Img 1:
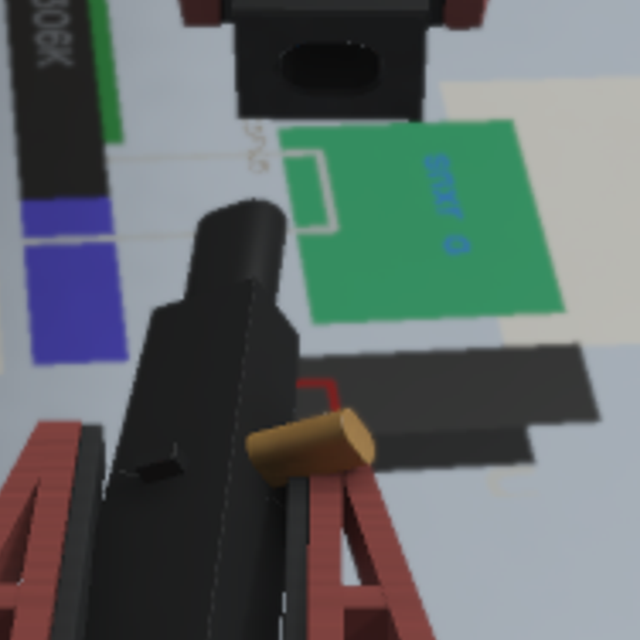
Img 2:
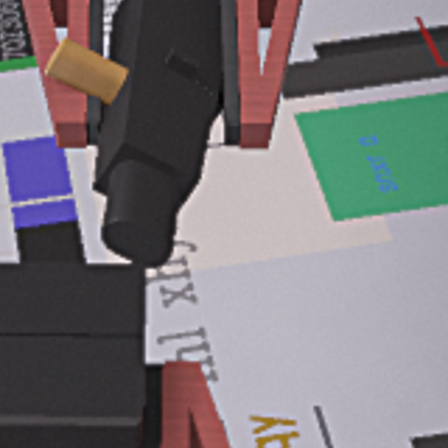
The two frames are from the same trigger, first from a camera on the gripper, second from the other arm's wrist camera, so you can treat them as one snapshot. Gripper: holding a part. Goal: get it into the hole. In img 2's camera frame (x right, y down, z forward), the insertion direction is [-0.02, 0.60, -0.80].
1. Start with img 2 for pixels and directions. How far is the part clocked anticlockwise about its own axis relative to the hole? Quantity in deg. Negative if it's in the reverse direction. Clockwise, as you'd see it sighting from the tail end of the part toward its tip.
28
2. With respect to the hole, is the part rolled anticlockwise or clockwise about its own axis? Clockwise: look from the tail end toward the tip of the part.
anticlockwise
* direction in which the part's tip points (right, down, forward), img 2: [-0.09, 0.64, -0.76]
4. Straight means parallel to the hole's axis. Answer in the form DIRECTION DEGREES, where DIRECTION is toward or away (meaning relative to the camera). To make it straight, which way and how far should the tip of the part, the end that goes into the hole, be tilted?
toward 3
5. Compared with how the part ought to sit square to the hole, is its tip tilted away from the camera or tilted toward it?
Away from the camera
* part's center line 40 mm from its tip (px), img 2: [168, 46]
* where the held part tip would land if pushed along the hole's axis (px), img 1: [249, 83]
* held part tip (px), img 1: [242, 223]
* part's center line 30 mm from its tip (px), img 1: [194, 520]
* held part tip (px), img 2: [136, 244]
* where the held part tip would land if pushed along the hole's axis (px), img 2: [132, 333]
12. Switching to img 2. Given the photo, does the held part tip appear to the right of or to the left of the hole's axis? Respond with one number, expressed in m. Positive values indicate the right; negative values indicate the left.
0.007
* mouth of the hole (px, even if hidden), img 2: [61, 317]
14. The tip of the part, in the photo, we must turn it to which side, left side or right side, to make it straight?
right
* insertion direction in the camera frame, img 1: [0.03, -0.82, 0.58]
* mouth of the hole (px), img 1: [330, 70]
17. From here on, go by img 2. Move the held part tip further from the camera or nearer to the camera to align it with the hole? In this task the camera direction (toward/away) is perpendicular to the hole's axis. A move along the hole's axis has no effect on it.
nearer
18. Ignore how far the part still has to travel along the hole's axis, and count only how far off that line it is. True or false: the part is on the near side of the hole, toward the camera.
False
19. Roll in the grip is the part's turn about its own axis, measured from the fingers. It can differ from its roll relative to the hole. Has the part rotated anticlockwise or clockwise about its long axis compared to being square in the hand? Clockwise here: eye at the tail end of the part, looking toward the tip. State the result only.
anticlockwise
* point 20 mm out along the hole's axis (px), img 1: [325, 252]
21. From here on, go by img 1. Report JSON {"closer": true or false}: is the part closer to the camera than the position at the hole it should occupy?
{"closer": false}
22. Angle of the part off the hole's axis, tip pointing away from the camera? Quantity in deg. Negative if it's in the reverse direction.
3
